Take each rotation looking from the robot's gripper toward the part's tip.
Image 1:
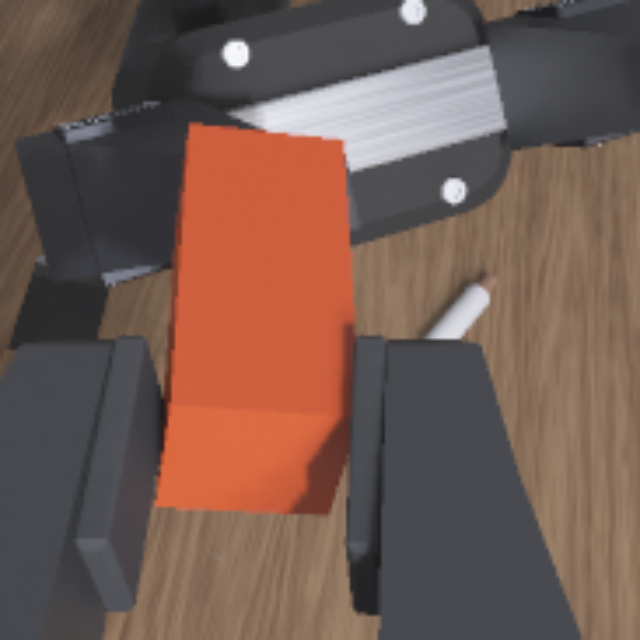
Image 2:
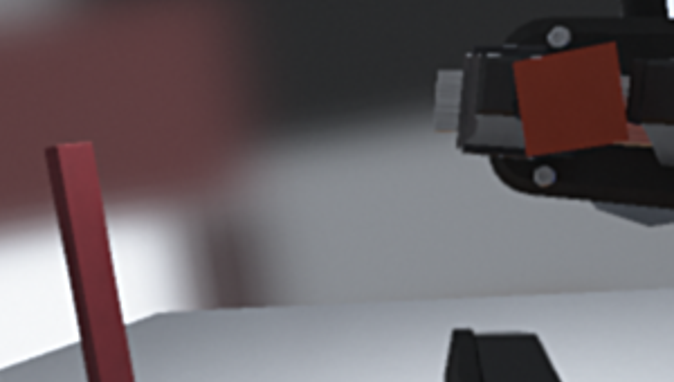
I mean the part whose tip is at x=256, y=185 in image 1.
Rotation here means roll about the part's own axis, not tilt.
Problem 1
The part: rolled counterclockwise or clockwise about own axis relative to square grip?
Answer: clockwise
